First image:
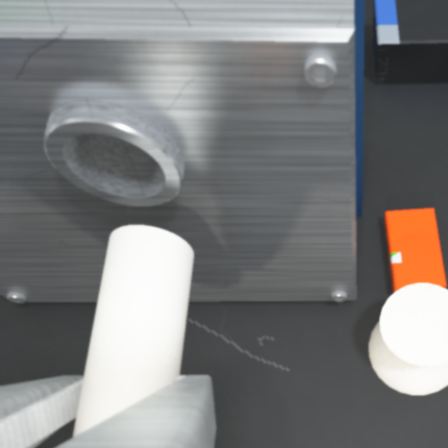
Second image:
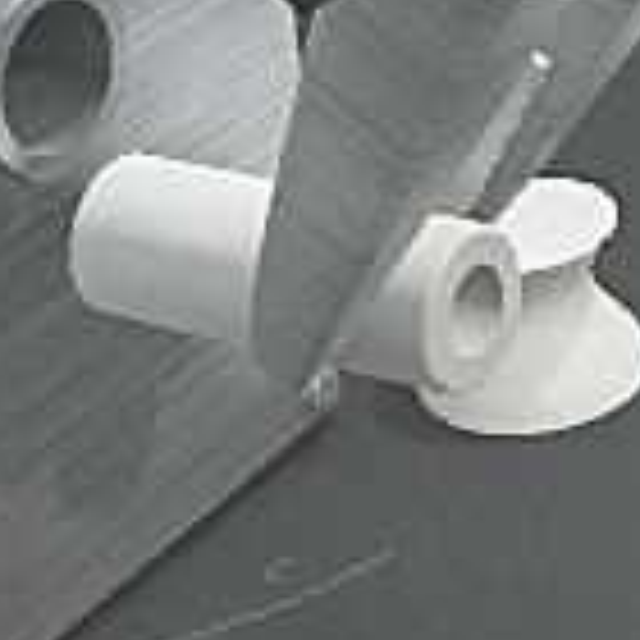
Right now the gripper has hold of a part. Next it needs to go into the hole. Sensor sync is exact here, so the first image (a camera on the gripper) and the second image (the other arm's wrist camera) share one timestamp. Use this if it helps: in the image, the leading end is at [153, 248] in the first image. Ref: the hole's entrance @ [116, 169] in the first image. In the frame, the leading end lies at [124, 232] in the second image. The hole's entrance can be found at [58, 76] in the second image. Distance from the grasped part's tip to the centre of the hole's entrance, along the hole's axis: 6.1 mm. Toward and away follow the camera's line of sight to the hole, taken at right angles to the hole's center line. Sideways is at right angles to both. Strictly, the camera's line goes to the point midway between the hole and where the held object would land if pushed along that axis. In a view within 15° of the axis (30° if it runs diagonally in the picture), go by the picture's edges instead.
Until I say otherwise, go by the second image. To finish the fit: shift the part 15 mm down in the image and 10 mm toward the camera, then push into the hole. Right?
No. That move goes the wrong way. Move the part 15 mm up in the image and 10 mm toward the camera. Then guide it straight in.
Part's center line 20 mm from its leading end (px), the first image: [140, 331]
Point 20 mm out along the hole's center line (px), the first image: [100, 261]
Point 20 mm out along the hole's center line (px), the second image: [200, 104]
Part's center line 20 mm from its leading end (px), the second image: [266, 264]
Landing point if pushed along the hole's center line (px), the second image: [82, 223]
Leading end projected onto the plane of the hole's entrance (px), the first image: [156, 224]
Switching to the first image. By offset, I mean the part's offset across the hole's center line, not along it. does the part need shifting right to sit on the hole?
no
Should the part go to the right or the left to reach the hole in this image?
The left
